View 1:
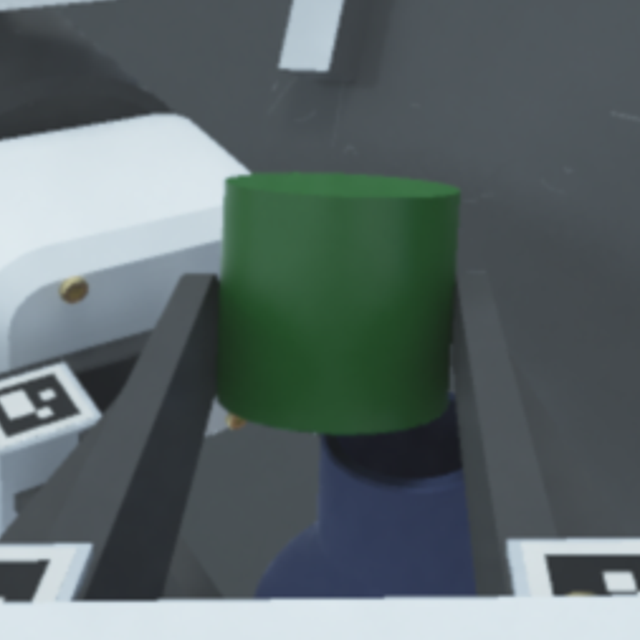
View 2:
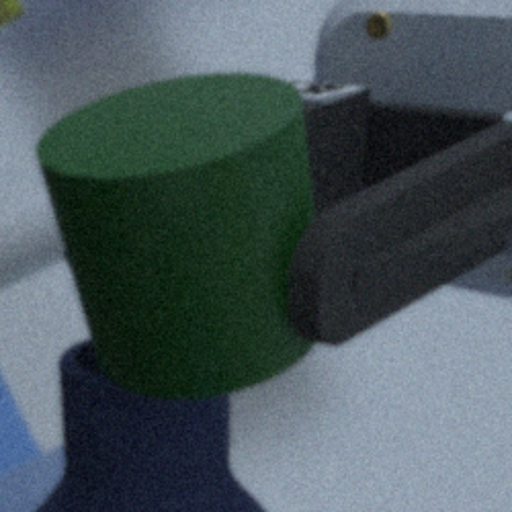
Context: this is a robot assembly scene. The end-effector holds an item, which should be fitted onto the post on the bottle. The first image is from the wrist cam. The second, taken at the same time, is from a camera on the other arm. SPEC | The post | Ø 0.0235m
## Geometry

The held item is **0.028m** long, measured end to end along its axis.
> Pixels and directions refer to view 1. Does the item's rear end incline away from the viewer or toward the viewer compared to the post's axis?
away

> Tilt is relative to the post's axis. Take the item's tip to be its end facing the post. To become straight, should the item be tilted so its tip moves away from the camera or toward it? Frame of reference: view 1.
It should be tilted so its tip moves away from the camera.

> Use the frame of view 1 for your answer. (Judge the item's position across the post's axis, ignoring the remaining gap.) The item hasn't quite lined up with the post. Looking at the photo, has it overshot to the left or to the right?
It has overshot to the left.

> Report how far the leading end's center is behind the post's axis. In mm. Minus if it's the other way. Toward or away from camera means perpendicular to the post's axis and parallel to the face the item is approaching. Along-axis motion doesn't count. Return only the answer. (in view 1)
-1

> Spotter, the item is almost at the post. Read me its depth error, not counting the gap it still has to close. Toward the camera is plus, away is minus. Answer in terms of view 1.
+1 mm

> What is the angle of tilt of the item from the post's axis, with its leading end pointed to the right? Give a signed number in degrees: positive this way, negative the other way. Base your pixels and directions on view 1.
0
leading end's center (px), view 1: (332, 398)
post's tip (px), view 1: (410, 432)
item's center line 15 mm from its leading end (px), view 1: (338, 282)
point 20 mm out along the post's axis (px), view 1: (420, 297)
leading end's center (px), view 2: (209, 331)
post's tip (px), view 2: (145, 354)
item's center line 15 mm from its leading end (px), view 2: (188, 224)
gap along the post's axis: 5 mm
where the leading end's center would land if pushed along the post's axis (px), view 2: (209, 368)
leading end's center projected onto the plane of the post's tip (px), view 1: (331, 431)

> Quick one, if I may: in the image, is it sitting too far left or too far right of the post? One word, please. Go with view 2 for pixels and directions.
right
